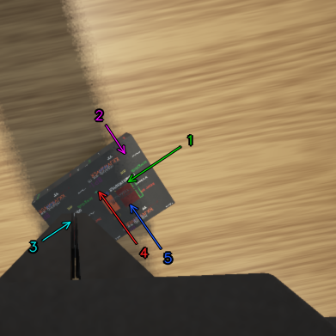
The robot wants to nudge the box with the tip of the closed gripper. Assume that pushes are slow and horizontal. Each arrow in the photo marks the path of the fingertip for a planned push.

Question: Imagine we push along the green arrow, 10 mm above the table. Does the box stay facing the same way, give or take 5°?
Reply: Yes
